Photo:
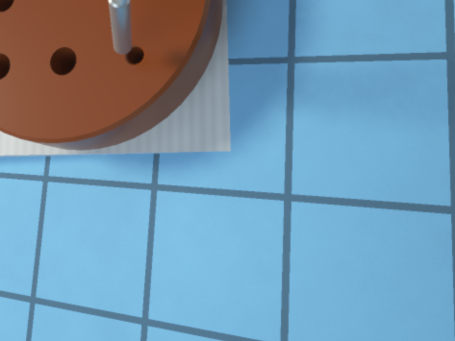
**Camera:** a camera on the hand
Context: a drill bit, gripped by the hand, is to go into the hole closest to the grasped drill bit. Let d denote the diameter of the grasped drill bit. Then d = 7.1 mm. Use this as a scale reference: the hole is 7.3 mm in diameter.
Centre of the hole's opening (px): (134, 54)
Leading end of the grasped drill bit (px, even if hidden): (122, 46)
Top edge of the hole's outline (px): (134, 46)
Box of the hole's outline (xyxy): [126, 46, 143, 63]
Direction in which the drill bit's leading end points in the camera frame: [0.04, 0.33, 0.94]
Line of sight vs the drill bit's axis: 25°
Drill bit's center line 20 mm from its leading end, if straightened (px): (103, 30)
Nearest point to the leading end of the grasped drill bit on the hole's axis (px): (125, 46)
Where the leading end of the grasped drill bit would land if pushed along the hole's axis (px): (131, 54)
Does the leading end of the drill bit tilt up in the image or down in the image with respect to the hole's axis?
Down
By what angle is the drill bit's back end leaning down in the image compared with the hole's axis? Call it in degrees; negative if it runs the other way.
-7
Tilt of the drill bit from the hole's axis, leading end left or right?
Left
